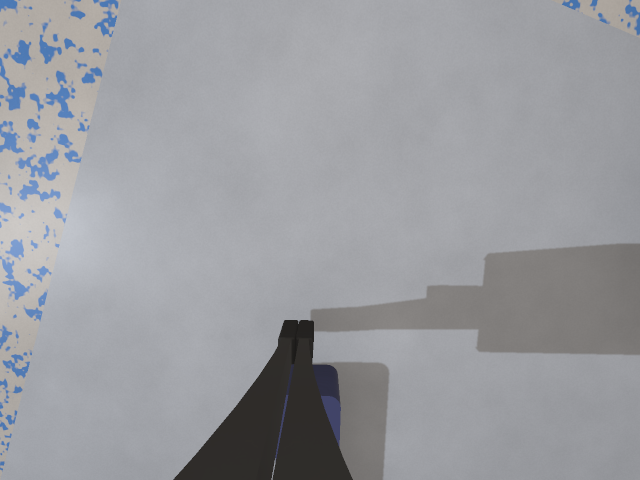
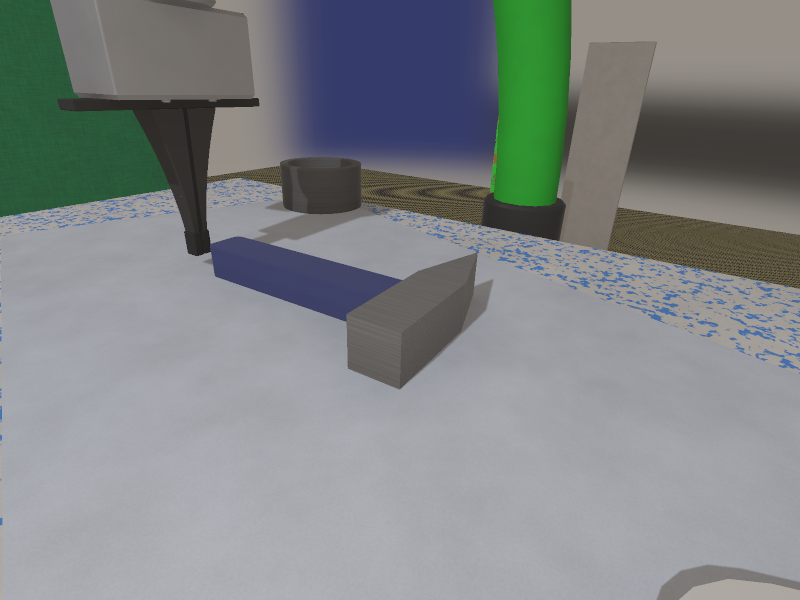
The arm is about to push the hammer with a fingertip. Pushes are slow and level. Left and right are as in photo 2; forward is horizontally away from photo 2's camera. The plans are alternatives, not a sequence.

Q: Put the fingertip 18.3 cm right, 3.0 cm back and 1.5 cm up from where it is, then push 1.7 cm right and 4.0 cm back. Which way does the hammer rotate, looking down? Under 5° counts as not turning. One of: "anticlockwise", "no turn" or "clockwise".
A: clockwise

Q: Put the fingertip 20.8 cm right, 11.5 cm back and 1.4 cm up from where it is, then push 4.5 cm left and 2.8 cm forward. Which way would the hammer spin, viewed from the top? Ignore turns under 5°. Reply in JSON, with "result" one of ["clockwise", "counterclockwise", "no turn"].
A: {"result": "counterclockwise"}

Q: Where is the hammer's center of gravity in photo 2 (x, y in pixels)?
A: [412, 310]

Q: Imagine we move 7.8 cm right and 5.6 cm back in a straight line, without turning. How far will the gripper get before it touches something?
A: About 1.8 cm

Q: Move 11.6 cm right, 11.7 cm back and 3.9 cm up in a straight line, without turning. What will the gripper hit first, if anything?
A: The hammer

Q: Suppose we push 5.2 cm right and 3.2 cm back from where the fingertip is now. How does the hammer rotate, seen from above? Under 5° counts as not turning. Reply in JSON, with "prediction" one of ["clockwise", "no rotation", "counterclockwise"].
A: {"prediction": "no rotation"}

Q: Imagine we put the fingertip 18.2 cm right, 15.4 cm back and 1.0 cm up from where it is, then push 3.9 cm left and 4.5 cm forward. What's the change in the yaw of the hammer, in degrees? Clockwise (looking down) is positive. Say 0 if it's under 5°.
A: 29

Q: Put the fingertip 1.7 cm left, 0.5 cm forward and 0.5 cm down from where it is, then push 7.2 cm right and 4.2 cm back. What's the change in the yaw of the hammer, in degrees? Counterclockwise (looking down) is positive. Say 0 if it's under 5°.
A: 0

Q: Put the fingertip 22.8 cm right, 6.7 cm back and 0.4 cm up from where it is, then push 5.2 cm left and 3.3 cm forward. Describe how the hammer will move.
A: It slides, and turns counterclockwise by about 25° (seen from above).

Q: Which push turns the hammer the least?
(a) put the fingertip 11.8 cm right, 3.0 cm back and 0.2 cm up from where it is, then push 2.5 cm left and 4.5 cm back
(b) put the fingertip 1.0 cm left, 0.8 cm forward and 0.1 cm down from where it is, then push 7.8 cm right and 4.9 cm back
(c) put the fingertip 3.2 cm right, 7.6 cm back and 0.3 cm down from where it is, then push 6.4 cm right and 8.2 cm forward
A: (b)

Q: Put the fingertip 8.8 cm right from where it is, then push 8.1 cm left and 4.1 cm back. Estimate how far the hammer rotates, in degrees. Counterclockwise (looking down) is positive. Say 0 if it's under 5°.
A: 19

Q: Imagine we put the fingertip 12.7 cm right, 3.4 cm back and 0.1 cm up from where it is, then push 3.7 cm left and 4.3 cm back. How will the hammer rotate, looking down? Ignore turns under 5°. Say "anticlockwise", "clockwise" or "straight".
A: anticlockwise

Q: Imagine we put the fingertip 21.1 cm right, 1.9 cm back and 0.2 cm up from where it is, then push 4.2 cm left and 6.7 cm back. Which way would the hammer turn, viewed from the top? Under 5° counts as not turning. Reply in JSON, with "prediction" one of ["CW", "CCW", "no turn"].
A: {"prediction": "CW"}

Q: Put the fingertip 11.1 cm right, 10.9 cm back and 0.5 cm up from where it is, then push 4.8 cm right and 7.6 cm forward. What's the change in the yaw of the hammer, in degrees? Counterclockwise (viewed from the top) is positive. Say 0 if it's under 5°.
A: -58
